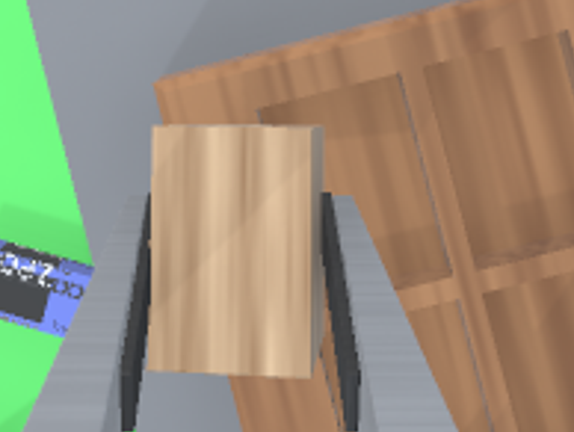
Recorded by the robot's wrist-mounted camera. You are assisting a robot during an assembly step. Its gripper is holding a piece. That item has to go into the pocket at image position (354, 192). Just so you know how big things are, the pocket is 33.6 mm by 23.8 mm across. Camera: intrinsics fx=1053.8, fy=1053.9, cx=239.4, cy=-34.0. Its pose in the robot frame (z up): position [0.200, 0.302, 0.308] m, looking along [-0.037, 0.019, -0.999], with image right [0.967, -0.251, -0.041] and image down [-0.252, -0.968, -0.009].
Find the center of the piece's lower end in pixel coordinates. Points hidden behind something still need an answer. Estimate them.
(254, 227)
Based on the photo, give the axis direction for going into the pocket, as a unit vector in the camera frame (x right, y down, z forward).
[0.04, 0.01, 1.00]
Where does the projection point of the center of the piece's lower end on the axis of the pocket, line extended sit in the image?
(360, 210)
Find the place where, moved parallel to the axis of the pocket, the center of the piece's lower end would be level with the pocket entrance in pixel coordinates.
(256, 208)
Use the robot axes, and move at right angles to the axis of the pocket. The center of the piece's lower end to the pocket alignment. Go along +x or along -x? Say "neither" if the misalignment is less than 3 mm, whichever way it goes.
+x
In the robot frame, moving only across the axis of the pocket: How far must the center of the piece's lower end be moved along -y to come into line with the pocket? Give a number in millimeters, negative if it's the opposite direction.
1.4
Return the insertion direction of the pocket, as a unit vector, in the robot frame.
[0.00, 0.00, -1.00]
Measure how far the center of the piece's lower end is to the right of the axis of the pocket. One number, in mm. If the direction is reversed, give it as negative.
-15.6
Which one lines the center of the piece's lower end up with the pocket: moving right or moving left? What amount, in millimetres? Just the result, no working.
Right, 15.6 mm
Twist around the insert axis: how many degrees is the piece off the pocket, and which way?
14.6°, clockwise
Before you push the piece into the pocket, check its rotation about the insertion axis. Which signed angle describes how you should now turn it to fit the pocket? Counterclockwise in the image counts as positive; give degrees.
+14.6°
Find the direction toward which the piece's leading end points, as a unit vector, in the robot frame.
[0.06, -0.15, -0.99]
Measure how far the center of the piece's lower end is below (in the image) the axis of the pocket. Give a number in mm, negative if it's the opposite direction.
2.6
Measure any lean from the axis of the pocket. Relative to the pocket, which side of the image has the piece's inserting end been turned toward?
Right
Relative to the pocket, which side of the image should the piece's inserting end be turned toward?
Left
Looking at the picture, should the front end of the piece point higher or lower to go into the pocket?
higher
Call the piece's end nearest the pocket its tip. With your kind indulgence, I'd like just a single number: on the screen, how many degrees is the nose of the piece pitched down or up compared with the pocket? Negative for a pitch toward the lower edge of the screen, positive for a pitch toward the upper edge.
-7.2°
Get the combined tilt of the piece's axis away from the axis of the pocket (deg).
9.2 deg
